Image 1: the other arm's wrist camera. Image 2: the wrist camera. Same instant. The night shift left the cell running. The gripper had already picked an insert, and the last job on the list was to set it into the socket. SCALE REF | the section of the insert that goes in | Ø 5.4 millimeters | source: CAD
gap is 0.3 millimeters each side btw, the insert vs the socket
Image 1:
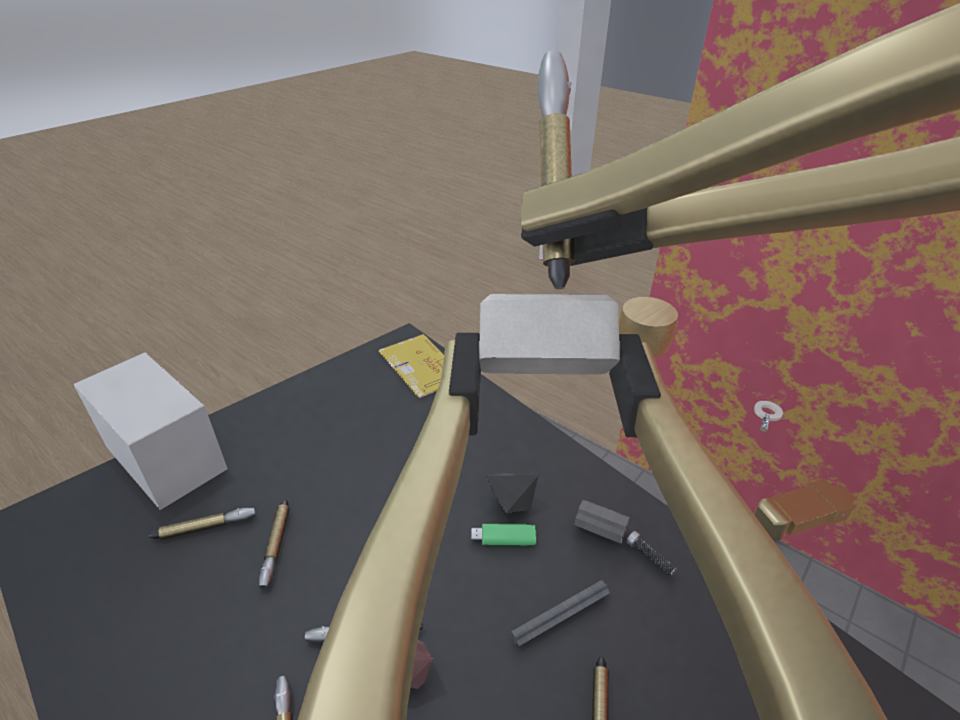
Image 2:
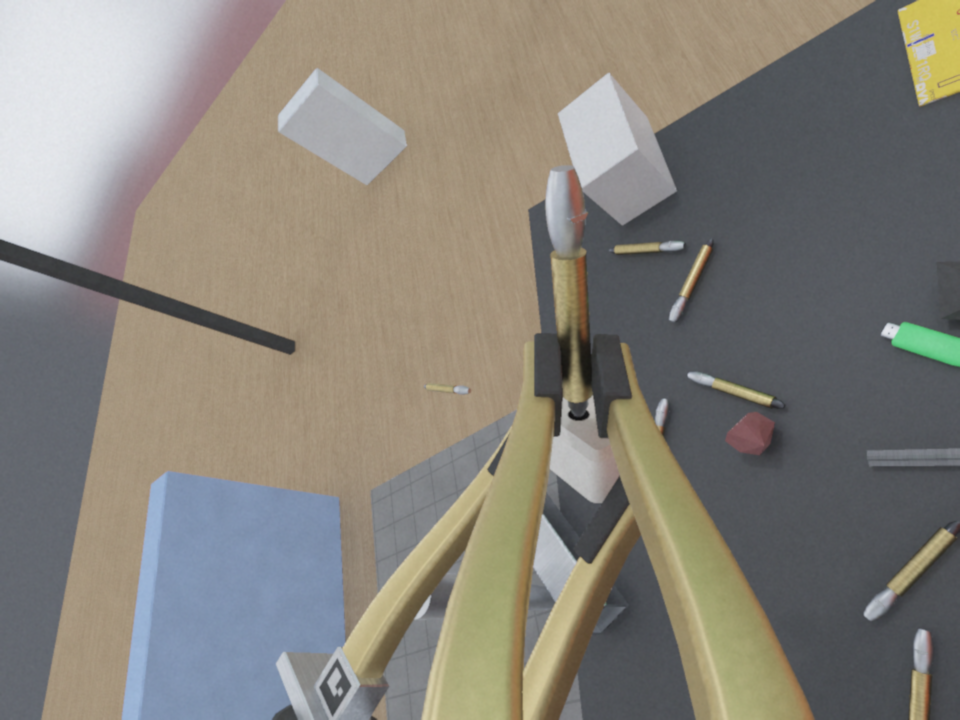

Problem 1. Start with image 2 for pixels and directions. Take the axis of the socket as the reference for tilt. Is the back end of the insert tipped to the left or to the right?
left
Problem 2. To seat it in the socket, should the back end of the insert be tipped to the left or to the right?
right
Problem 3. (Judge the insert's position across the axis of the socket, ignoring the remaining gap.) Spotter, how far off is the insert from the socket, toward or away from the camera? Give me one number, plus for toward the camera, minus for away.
+3.8 mm
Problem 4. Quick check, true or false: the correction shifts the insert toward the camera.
False
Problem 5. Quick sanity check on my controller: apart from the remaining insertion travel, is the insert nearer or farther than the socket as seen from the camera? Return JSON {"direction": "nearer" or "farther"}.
{"direction": "nearer"}
